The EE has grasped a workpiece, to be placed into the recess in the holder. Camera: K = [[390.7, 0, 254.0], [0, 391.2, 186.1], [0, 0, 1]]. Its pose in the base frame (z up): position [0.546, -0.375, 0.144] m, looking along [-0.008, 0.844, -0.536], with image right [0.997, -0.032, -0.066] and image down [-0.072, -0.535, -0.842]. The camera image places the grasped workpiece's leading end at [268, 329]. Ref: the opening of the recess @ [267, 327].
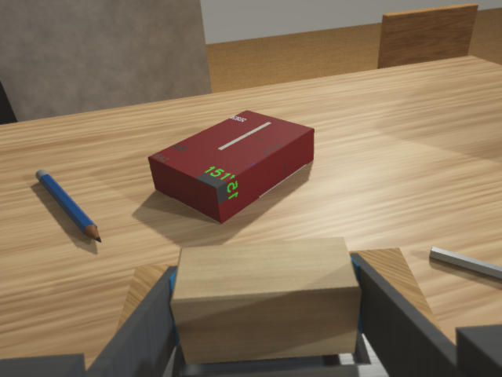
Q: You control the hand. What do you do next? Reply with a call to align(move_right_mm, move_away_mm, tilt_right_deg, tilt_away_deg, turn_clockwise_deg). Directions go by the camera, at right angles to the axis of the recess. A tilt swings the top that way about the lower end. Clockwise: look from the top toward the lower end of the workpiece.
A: align(0.0, 1.9, 0, 0, 0)

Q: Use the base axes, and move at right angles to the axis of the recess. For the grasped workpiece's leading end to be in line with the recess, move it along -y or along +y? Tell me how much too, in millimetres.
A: 2 mm +y

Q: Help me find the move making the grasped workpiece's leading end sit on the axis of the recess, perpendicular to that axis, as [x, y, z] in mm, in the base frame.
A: [0.0, 1.9, 0.0]

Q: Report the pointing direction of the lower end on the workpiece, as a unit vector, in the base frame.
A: [0.00, 0.00, -1.00]

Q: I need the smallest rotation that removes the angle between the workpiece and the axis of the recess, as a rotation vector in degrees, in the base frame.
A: [0, 0, 0]

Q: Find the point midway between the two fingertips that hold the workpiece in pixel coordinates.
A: [265, 289]

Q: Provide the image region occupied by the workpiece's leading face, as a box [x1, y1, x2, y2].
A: [189, 300, 351, 363]

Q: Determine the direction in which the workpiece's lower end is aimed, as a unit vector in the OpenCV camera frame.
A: [0.07, 0.84, 0.54]

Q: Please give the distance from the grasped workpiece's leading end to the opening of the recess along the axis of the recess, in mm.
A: 1

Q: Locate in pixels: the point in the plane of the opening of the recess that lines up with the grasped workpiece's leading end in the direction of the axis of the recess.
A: [268, 332]
